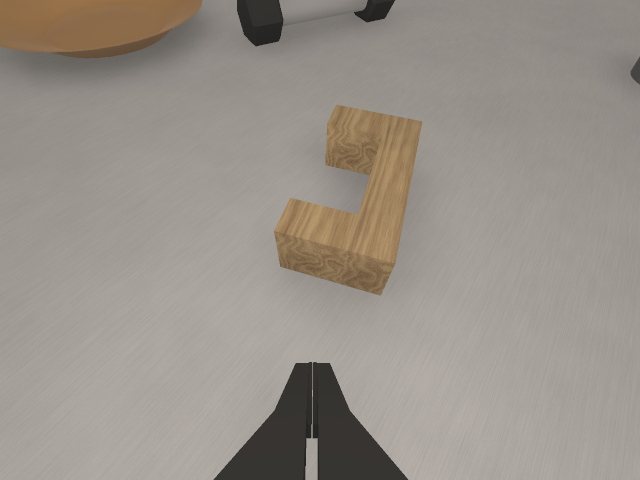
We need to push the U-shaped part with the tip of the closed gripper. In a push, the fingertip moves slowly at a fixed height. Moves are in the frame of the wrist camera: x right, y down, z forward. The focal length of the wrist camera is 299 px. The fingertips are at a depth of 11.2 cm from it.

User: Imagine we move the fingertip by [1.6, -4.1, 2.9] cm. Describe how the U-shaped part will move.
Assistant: It slides along with almost no turn.
